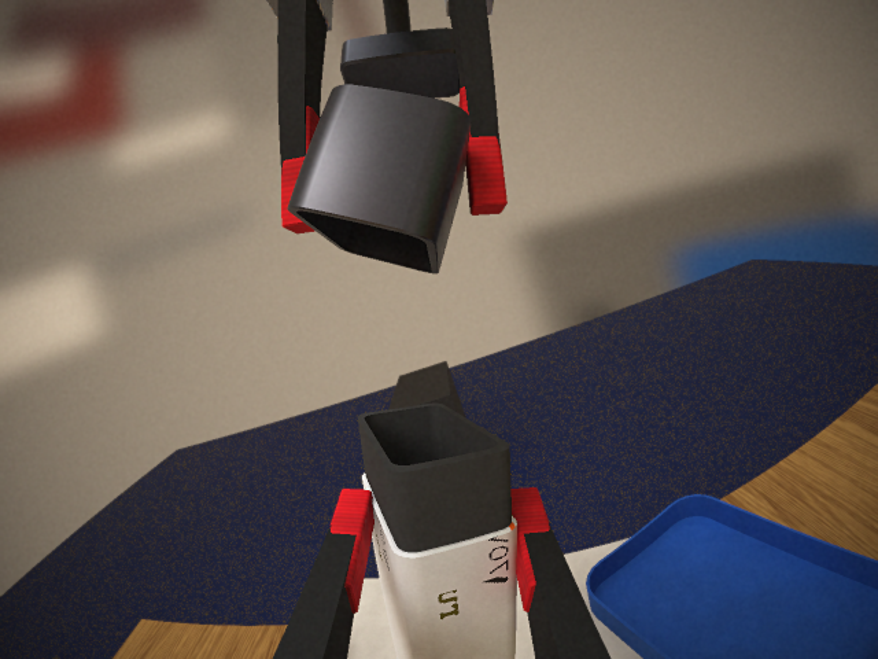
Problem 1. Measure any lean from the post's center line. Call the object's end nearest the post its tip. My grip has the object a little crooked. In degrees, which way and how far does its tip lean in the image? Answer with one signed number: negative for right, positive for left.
20°

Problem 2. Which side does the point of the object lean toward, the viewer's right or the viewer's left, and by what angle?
The viewer's left, 20°

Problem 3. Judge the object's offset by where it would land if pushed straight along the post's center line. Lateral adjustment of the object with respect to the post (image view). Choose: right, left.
Right

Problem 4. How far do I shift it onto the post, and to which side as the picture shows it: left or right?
7.9 mm to the right

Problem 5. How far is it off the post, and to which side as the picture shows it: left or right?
7.9 mm to the left

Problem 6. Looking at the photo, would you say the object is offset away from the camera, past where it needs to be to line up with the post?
Yes

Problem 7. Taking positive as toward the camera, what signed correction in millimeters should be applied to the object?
+4.1 mm

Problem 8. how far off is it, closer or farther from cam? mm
farther, 4.1 mm
